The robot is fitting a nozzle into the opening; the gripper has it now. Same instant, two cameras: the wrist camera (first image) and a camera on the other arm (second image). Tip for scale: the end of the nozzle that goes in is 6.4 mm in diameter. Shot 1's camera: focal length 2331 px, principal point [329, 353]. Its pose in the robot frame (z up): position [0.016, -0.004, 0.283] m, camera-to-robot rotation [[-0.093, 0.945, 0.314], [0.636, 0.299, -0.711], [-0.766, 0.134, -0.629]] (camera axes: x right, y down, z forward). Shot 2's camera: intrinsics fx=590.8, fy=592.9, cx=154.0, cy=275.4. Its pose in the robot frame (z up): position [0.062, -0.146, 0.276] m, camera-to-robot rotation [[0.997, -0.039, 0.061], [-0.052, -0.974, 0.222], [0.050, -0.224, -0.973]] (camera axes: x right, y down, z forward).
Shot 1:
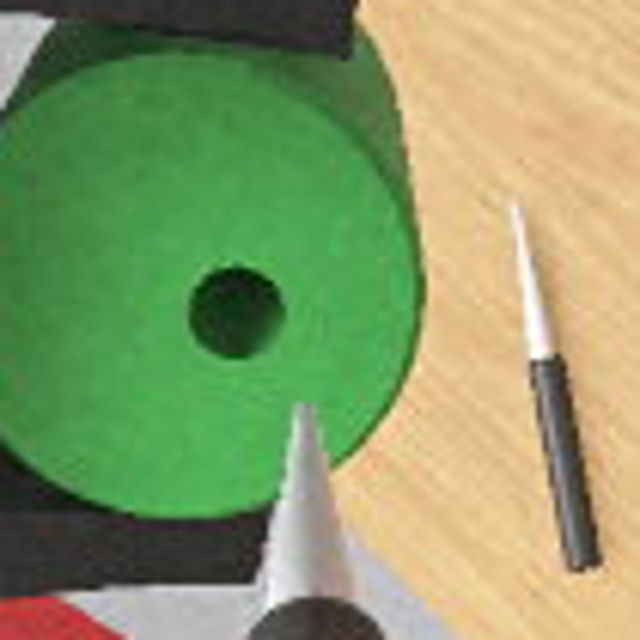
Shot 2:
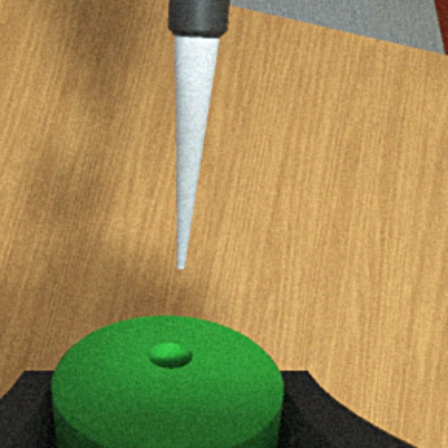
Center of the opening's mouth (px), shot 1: [236, 313]
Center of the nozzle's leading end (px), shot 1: [305, 408]
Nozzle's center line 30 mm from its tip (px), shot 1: [313, 604]
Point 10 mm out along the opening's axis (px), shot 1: [232, 356]
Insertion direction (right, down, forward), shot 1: [-0.01, -0.33, 0.95]
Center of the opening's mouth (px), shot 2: [170, 355]
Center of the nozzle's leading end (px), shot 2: [180, 267]
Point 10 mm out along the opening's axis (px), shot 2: [171, 303]
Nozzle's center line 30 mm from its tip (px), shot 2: [193, 80]
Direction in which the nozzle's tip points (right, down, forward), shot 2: [-0.04, 0.91, 0.42]
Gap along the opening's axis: 14 mm
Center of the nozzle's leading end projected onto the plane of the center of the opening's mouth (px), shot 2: [179, 337]
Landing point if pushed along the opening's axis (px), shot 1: [305, 345]

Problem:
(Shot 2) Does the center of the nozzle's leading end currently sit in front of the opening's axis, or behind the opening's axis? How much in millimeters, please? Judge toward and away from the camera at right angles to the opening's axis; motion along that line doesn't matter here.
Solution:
Behind, 6 mm

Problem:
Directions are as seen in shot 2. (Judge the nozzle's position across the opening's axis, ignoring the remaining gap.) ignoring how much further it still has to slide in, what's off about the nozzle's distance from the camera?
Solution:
it's too far

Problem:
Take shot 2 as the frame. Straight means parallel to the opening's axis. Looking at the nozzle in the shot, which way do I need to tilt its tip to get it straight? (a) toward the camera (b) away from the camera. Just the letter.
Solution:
b

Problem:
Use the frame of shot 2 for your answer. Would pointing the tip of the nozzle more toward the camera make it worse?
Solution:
Yes

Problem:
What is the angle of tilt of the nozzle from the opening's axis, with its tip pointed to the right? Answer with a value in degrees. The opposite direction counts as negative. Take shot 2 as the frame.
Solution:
-2.3

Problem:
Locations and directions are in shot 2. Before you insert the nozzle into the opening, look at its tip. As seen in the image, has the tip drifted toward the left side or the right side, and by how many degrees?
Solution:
The left side, 2.3 degrees

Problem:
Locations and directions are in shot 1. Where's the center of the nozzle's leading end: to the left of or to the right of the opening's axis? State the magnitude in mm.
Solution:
Right, 5 mm

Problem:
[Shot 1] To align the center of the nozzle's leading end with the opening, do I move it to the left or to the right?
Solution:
Left

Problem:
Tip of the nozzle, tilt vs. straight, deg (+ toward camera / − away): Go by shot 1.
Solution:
2.5°
